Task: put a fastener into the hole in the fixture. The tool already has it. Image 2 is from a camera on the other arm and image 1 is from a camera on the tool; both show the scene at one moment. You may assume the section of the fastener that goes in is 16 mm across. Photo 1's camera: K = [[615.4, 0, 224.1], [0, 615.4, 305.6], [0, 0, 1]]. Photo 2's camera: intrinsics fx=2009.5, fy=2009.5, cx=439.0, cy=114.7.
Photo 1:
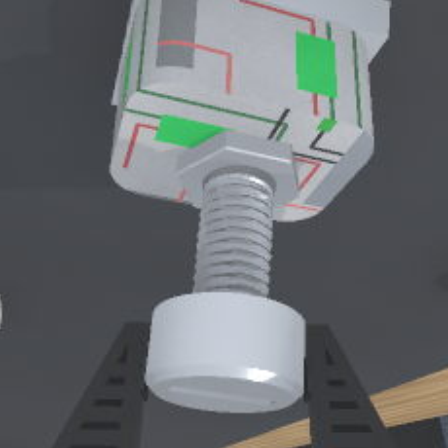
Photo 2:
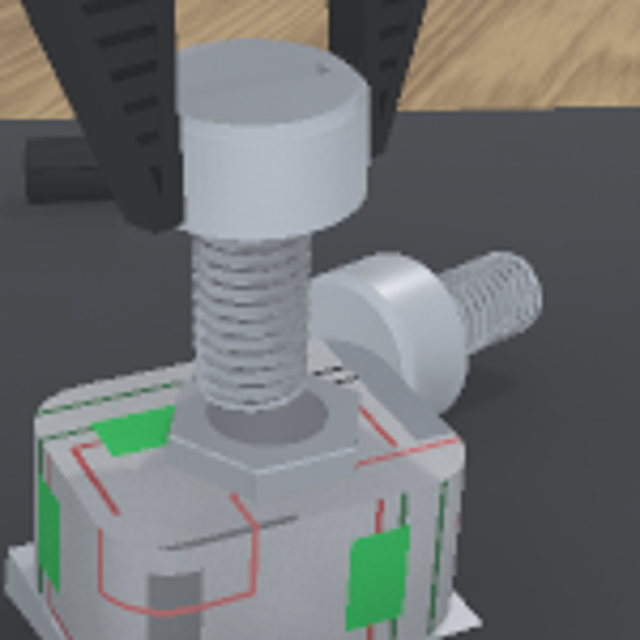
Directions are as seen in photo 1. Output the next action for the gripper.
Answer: Swing the fastener's back end 2° right, pivoting on its tip. Move the fastener 3 mm to the far side. Then push it straight in.
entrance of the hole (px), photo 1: (239, 186)
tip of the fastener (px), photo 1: (238, 192)
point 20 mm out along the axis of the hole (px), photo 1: (237, 266)
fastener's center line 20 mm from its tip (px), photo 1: (232, 274)
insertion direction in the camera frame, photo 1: [0.03, -0.93, 0.37]
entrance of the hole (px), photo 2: (267, 412)
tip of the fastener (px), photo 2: (251, 382)
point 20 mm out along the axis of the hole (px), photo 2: (273, 285)
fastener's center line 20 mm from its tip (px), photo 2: (251, 255)
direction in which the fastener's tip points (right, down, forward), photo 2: [-0.04, 0.90, 0.42]
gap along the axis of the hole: 3 mm
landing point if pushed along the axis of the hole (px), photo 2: (250, 403)
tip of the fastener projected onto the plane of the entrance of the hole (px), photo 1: (238, 179)
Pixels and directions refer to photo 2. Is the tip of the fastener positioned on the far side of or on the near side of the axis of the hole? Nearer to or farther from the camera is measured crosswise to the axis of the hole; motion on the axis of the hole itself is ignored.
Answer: far side
